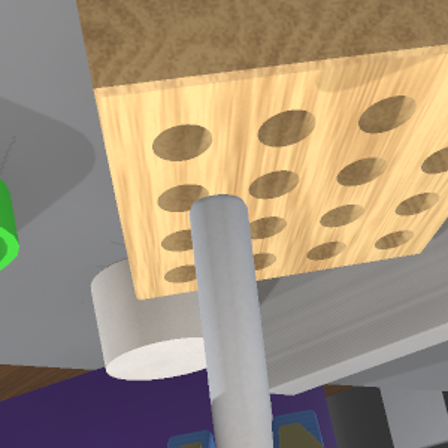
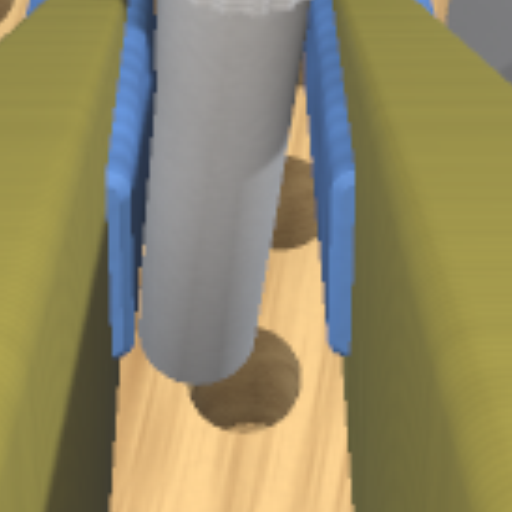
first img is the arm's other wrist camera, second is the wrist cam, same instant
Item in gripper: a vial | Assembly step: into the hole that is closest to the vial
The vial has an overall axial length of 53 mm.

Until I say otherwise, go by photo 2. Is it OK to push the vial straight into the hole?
No. Swing the vial's rear end 6.1 deg to the left and 4.0 deg toward the viewer, pivoting on its tip. Move the vial 3.6 mm to the right and 1.3 mm away from the viewer. Then push it straight in.

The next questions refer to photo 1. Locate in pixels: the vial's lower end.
(217, 205)

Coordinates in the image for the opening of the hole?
(182, 143)

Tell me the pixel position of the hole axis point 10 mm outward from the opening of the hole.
(194, 201)

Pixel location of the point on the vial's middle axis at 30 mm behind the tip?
(240, 398)

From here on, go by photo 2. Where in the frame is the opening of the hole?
(244, 378)

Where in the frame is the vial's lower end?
(196, 337)

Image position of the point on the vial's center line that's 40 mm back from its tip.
(232, 21)

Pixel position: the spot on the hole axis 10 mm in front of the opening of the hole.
(241, 330)

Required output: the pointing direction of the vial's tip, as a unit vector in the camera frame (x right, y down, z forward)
[-0.08, 0.63, 0.77]

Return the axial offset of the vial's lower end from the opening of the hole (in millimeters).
12.4 mm

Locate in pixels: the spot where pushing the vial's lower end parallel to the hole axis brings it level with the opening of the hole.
(203, 396)

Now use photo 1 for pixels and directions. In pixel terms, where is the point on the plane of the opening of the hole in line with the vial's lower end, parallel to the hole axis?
(201, 132)

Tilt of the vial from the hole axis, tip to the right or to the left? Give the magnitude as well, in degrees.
right, 5.5 deg

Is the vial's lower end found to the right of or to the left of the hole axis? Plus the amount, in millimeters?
right, 3.3 mm

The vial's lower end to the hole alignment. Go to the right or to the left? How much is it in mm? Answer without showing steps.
left, 3.3 mm
